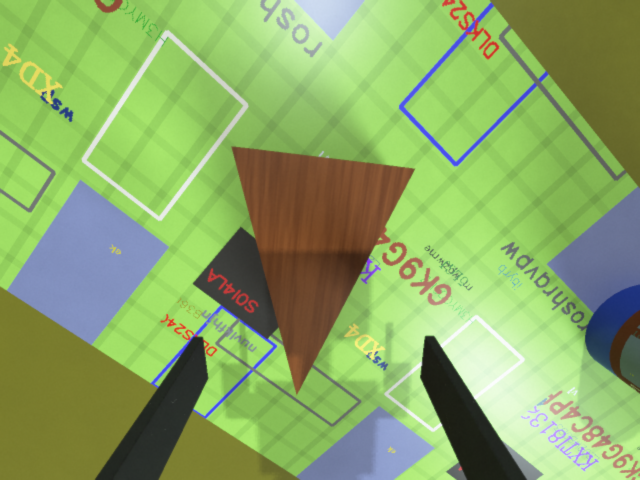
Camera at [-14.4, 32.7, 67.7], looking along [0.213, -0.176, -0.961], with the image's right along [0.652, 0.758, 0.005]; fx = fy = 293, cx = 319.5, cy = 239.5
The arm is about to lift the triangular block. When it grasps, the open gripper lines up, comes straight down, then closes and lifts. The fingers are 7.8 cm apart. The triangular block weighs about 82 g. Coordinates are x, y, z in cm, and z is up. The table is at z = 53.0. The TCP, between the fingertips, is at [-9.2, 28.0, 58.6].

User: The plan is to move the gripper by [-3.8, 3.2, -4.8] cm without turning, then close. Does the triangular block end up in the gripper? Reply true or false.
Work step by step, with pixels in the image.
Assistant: Open fingertips: [232, 200] and [396, 199]
Their height above the table: 0.8 cm
Way in: clear.
The fingers overlap it by 3.6 cm from their tips.
Width at the pads: 5.5 cm
Once gripped, the pads press on it about 20° from head-on.
Weight: about 82 g
Center of mass: [314, 234], 1.4 cm horizontally from the middle of where it's gripped
The pads can hold that.
Answer: true

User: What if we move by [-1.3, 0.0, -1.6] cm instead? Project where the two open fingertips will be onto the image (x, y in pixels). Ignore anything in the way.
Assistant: [197, 309] and [389, 309]

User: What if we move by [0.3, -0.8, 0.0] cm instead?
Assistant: [198, 374] and [409, 373]

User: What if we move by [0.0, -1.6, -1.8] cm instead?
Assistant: [196, 350] and [377, 349]

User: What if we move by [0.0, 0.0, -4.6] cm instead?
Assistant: [239, 298] and [391, 297]

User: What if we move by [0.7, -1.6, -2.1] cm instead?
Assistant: [210, 356] and [384, 355]

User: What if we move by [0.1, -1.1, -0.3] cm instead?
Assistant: [190, 370] and [396, 369]
